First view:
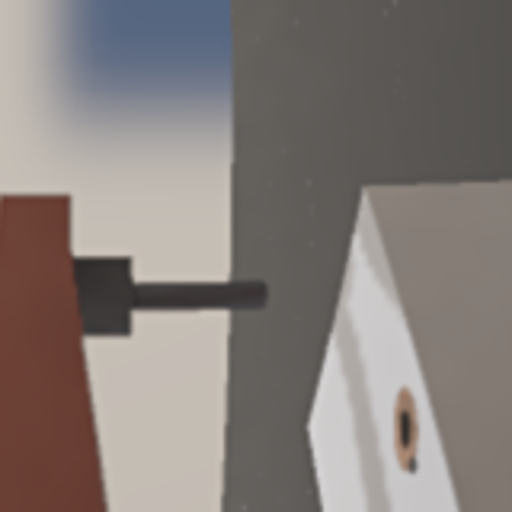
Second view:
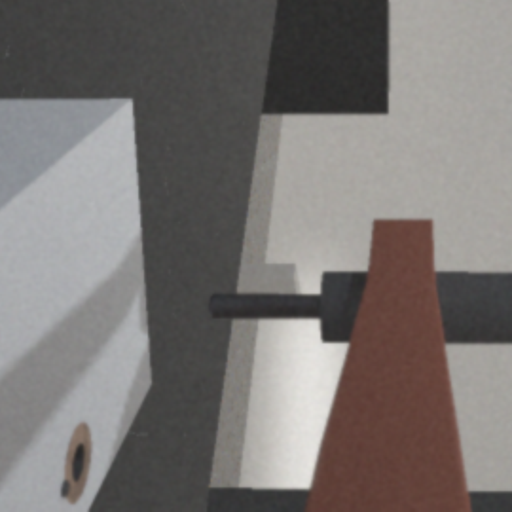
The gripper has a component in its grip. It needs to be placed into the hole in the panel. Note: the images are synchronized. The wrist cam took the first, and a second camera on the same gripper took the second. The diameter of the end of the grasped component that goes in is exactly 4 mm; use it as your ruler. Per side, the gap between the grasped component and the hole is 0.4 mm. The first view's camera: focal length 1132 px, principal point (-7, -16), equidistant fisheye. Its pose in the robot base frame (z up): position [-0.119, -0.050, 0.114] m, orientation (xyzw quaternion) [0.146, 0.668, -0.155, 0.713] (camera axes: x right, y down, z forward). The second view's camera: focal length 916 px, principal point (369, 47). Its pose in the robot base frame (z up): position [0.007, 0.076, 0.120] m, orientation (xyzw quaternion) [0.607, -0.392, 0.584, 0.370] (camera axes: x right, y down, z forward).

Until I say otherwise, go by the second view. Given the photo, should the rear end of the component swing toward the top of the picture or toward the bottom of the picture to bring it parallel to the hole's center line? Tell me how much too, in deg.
0°

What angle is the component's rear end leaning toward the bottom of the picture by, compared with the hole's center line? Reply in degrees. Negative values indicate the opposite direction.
0

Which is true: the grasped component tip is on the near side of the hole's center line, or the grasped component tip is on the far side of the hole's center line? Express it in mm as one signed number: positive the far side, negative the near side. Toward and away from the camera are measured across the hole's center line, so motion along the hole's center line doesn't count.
21.5

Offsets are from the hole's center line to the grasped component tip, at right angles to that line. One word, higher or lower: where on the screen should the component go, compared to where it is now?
lower

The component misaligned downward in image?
No
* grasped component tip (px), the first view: (266, 294)
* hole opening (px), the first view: (405, 429)
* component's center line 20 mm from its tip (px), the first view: (116, 297)
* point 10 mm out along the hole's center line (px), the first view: (319, 434)
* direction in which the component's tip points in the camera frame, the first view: [1.00, 0.00, -0.06]
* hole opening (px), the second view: (78, 462)
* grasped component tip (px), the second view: (210, 306)
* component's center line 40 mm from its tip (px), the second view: (461, 307)
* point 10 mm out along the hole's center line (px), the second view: (154, 463)
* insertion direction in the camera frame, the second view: [-1.00, 0.01, 0.04]
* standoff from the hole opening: 11.5 mm
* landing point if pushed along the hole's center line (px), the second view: (139, 305)
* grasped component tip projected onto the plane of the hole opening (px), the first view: (349, 292)
